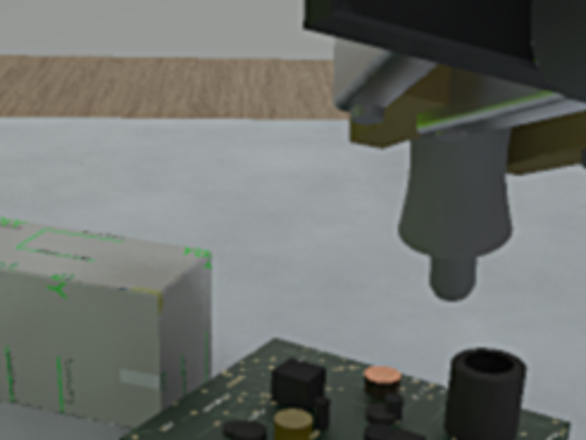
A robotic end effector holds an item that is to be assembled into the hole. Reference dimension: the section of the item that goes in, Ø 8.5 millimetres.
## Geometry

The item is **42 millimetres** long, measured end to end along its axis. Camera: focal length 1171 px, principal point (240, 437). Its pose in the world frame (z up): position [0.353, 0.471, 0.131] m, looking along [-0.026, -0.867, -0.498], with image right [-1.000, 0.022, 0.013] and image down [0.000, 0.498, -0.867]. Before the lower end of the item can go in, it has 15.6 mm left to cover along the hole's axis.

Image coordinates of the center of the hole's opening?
(489, 363)

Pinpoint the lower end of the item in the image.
(452, 291)

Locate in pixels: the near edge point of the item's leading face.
(450, 301)

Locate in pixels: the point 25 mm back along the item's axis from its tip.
(457, 170)

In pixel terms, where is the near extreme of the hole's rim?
(488, 373)

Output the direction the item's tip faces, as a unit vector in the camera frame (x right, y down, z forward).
[0.08, 0.75, 0.66]

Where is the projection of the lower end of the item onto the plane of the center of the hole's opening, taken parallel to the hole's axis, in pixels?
(443, 367)

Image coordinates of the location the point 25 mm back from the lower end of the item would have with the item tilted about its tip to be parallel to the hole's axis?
(466, 158)

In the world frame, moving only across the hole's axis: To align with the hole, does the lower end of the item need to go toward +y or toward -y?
-y

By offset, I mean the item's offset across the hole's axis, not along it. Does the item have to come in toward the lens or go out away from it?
out

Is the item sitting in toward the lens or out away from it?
in

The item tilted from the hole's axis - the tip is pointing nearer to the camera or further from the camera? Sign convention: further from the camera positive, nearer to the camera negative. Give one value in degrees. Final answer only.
+13

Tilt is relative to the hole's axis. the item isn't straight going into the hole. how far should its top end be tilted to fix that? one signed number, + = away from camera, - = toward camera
+13°

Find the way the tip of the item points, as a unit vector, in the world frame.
[-0.10, -0.20, -0.97]

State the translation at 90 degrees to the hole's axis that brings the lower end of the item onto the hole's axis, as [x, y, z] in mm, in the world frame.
[-9.1, -1.8, 0.0]

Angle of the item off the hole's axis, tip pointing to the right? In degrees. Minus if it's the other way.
+3
